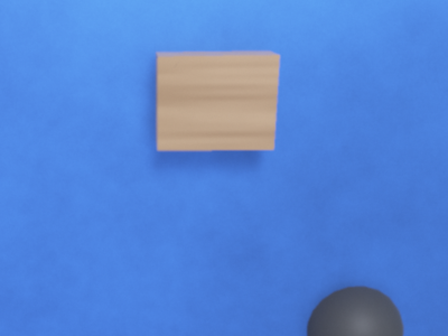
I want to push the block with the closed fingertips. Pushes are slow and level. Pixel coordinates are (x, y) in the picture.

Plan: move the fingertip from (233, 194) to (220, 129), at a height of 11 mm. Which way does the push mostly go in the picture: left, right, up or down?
up

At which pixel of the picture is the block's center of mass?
(214, 100)

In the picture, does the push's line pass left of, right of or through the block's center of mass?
Through it

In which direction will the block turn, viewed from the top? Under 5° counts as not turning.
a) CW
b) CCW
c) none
c
